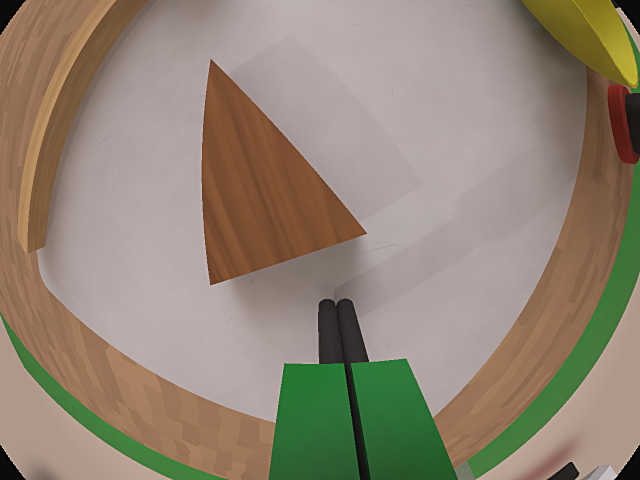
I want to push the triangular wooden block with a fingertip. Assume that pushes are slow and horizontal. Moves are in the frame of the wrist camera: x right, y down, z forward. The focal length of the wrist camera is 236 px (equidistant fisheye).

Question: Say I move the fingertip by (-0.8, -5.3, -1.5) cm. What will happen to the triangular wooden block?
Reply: It slides, and turns counterclockwise by about 25° (seen from above).
